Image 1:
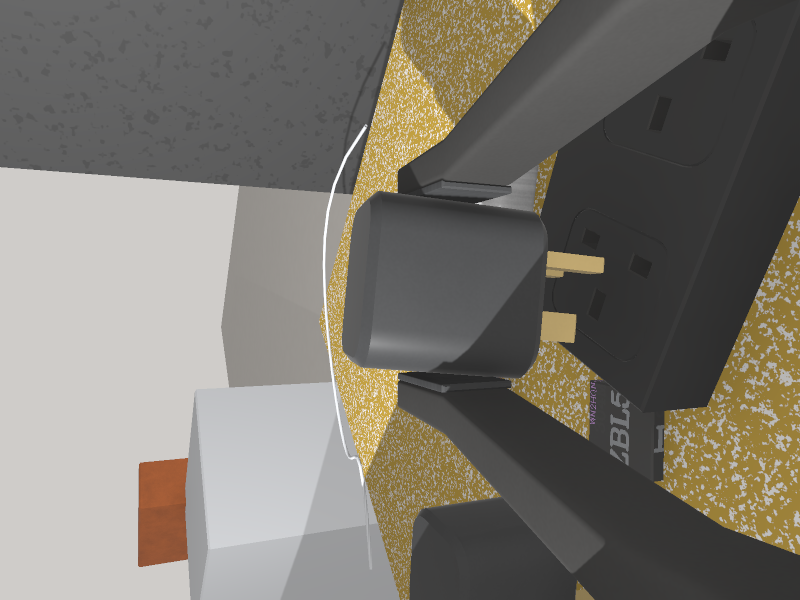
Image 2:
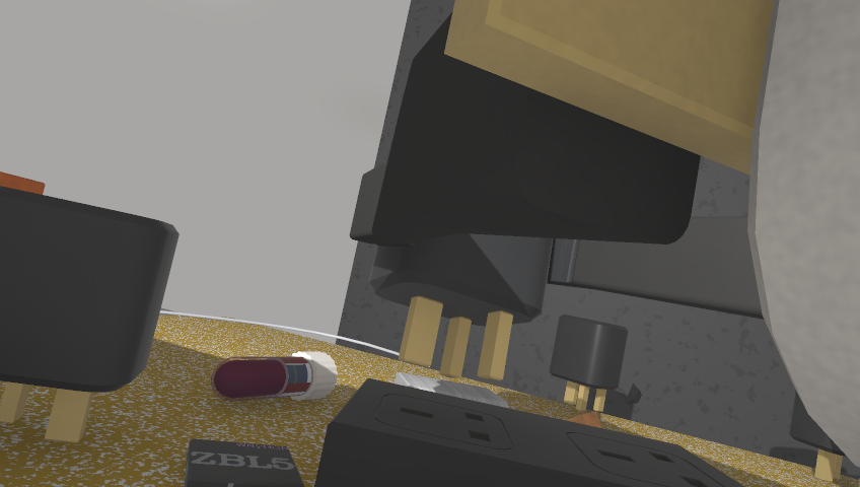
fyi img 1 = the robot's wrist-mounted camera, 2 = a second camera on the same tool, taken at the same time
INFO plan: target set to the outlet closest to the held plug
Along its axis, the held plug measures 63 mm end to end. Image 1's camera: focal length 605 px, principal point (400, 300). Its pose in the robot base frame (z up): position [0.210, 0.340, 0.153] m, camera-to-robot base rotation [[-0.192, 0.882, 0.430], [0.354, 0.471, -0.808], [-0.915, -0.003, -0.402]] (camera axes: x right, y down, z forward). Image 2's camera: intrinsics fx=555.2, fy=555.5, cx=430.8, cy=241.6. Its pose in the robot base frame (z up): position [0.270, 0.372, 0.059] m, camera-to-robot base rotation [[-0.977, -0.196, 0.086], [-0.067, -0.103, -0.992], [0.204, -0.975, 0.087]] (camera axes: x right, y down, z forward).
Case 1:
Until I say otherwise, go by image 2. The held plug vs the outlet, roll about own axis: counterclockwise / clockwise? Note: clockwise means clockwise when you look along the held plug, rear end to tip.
Counterclockwise
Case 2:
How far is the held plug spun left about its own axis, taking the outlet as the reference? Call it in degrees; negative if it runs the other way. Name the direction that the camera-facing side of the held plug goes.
-25
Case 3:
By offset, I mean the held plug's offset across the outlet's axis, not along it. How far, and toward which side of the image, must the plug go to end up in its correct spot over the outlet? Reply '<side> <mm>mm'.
right 4mm
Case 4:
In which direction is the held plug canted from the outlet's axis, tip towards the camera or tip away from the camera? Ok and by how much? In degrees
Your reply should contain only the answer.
12° towards
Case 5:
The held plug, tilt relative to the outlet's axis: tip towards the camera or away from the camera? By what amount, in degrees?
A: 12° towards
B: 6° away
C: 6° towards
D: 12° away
A
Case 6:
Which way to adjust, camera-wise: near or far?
Far.
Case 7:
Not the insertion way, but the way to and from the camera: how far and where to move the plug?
6 mm farther from the camera
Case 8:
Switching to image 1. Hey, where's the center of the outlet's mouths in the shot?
(603, 281)
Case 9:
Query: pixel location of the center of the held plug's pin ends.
(575, 302)
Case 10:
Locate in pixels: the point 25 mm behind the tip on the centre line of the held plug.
(492, 293)
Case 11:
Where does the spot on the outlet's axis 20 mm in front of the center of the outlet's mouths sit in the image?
(548, 280)
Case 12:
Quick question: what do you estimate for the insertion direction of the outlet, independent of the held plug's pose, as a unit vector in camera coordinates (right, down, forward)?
[0.92, 0.00, 0.40]
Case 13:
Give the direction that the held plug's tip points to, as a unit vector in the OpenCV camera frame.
[0.97, 0.09, 0.21]
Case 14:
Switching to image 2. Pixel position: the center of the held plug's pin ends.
(438, 370)
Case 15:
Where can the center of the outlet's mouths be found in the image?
(443, 418)
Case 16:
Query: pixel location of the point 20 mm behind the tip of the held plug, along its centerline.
(452, 299)
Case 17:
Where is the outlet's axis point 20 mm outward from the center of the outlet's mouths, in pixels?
(457, 347)
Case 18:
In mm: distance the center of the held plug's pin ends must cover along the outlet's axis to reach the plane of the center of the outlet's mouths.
13 mm
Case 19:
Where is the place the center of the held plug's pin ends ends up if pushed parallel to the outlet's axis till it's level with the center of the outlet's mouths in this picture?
(428, 419)
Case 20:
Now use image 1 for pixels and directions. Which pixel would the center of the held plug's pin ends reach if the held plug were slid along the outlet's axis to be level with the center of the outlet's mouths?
(611, 302)
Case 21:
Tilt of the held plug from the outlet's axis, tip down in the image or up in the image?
Down
